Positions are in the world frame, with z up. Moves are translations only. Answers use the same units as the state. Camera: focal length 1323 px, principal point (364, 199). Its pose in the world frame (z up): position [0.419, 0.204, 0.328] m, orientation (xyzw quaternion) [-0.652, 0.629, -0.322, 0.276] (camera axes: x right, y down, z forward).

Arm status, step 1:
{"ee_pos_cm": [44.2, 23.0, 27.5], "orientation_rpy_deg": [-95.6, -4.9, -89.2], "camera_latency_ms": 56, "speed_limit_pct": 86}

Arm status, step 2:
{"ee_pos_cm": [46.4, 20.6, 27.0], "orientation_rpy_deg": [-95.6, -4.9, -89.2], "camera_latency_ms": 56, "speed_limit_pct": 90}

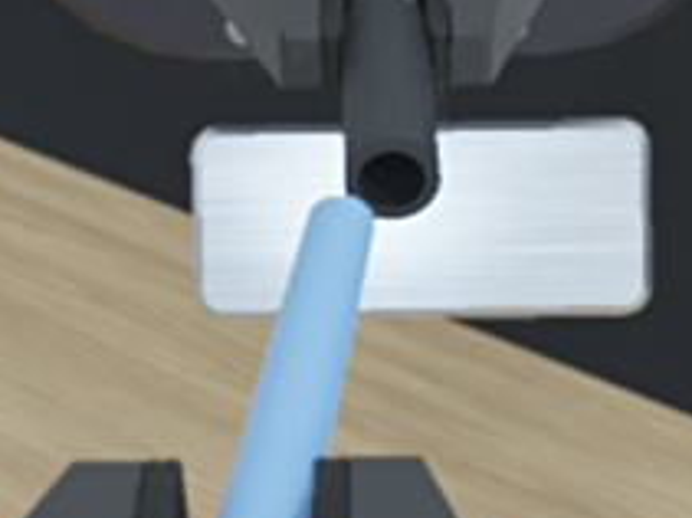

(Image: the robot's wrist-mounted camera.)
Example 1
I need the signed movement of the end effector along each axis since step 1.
[2.2, -2.4, -0.5]

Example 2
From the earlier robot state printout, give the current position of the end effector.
[46.4, 20.6, 27.0]

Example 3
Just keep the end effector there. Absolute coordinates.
[46.4, 20.6, 27.0]

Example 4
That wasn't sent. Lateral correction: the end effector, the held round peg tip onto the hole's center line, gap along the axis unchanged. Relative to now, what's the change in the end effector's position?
[0.0, -0.4, -0.4]
